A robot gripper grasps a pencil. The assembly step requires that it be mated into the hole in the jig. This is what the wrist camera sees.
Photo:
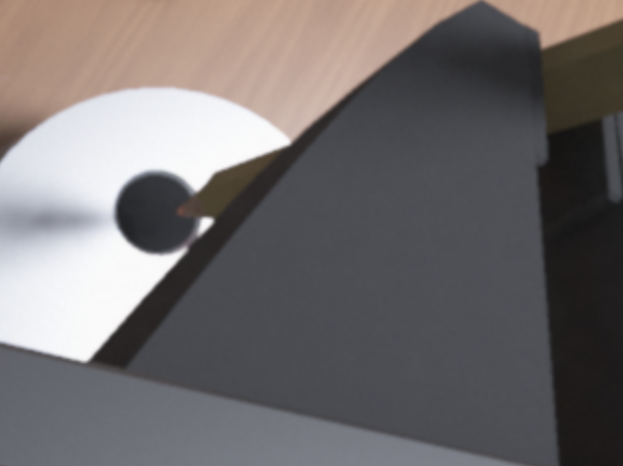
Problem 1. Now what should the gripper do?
It's lined up and straight, so slide it straight in.
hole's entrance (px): (159, 212)
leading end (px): (180, 212)
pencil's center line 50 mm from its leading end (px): (366, 150)
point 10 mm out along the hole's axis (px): (188, 202)
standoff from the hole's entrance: 8 mm
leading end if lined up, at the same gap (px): (180, 205)
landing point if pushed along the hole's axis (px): (158, 219)
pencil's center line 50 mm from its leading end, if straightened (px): (366, 148)
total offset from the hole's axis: 1 mm
